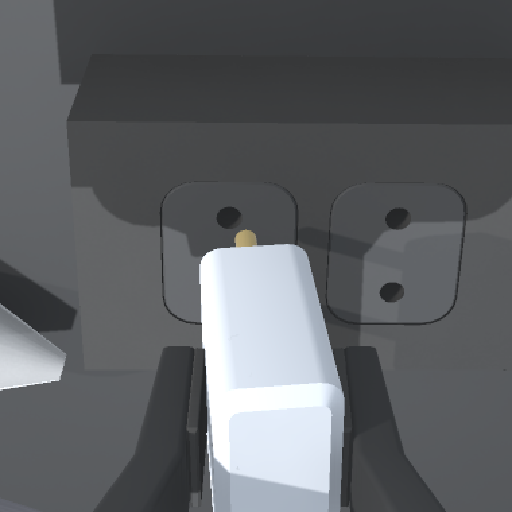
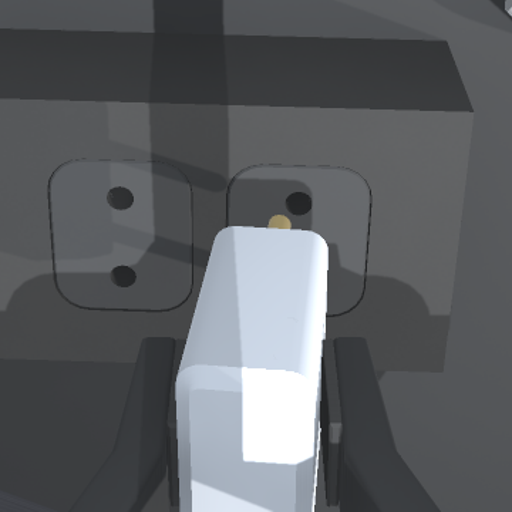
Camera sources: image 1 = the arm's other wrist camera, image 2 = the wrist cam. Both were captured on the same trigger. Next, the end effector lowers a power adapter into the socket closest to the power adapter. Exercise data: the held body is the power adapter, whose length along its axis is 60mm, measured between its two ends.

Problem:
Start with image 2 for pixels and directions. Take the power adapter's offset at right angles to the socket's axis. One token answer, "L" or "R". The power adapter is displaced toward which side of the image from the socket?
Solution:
L
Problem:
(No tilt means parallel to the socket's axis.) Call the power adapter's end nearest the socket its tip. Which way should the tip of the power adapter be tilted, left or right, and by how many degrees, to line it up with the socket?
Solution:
Left, 5 degrees
